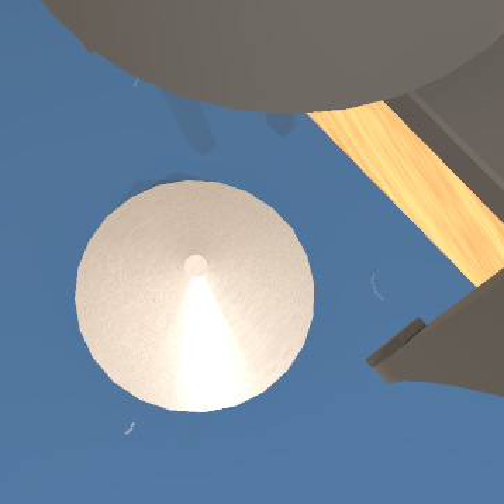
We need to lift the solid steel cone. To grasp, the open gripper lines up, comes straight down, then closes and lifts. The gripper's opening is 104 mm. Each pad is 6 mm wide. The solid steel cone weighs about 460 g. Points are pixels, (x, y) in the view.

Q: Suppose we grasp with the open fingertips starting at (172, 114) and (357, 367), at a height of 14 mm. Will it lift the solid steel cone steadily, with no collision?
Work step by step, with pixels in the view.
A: Way in: clear.
The fingers overlap it by 1 mm from their tips.
They meet a corner or a slope.
That's too steep for friction to hold.
Answer: No
